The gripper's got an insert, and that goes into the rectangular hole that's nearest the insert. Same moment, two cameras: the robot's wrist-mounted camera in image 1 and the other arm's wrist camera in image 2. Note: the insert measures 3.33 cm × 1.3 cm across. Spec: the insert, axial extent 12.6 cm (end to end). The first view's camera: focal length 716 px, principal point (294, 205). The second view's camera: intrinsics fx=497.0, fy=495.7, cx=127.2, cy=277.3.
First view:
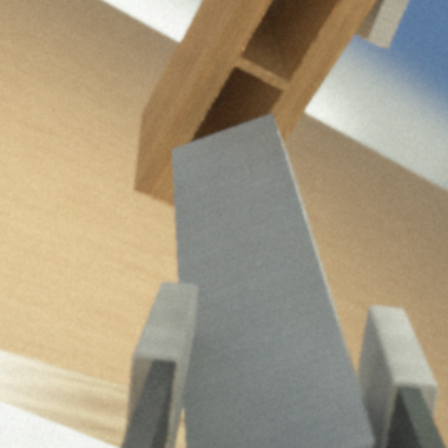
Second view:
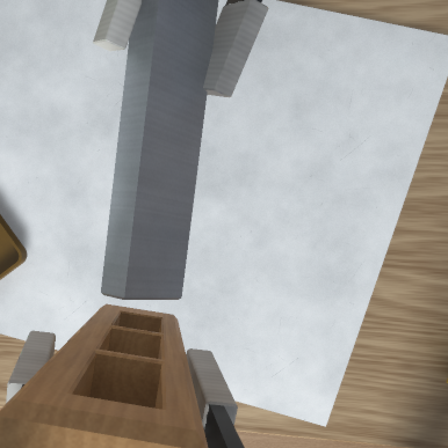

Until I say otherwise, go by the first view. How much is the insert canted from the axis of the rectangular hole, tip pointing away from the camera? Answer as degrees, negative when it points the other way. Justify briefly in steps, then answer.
Tip at (228, 146)
50 mm back along its center line: (245, 239)
If it were straight, that would be at (239, 237)
The difference has a component of 2.7 px farther from the camera
At about 3.14 px/mm, that's 2.7 / 3.14 = 0.9 mm
Its rear end leans asin(0.9 / 50) = 1° that way, so its tip points closer to the camera
Answer: -1
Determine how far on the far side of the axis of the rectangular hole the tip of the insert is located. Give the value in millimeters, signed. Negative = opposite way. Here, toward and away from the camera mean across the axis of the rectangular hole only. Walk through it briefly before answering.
The first view: tip at (228, 146), rectangular hole at (230, 127)
The second view: tip at (142, 297), rectangular hole at (139, 320)
Let g be the gap along the axis, d the offset away from the first view's camera, and s the offset to the right in the first view
s ≈ -1.2 mm
In the first view it looks 6.0 mm out along the axis: 0.45 g + 0.89 d + 0.01 s = 6.0
In the second view it looks 9.3 mm out along the axis: 0.99 g + 0.13 d - 0.08 s = 9.3
Solving: g = 9.0 mm, d = 2.2 mm
Answer: 2.2
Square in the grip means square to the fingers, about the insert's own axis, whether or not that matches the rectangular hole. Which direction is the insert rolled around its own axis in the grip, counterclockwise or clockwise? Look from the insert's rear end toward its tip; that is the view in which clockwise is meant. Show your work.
Across its tip, its midline runs from (182, 163) to (275, 130)
Square in the fingers, that would run from (178, 144) to (277, 148)
So it's rolled about 25° counterclockwise
Answer: Counterclockwise
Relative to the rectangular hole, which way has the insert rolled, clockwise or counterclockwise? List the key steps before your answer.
Across its tip, its midline runs from (182, 163) to (275, 130)
Matched to the rectangular hole, that would run from (205, 184) to (253, 106)
So it's rolled about 41° clockwise
Answer: Clockwise
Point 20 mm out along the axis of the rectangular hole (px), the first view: (234, 156)
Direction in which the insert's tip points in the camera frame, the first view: [-0.16, -0.55, 0.82]
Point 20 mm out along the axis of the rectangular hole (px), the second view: (147, 270)
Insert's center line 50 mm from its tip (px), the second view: (157, 171)
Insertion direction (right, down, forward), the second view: [-0.15, 0.99, 0.07]
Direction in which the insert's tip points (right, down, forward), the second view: [-0.11, 0.99, 0.07]
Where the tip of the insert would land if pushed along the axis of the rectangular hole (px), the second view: (138, 319)
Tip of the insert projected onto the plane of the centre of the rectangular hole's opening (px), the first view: (227, 133)
